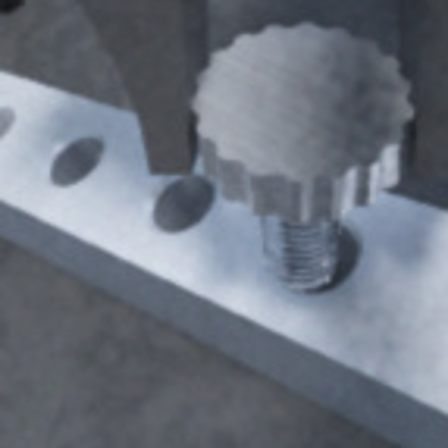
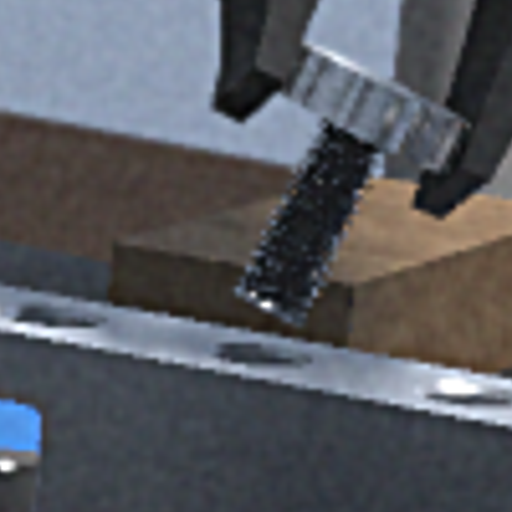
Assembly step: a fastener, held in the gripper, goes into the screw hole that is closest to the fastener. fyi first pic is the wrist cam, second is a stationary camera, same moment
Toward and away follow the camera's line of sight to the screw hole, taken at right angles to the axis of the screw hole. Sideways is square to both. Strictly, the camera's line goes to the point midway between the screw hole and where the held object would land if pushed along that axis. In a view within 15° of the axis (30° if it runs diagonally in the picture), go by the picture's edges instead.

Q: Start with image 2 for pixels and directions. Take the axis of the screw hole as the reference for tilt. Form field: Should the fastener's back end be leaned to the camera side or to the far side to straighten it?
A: The back end should be leaned 5° to the camera side.

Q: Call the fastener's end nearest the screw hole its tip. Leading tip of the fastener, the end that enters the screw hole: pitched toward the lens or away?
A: Toward the lens

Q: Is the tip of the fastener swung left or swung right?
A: It's swung left.

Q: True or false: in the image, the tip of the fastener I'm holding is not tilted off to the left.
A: False

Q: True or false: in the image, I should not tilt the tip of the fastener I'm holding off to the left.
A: True

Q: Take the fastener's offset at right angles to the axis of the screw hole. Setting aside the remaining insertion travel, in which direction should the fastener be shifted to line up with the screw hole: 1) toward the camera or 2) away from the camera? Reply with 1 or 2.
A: 2

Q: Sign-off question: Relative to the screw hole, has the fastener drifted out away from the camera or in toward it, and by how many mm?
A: In toward the camera, 5 mm
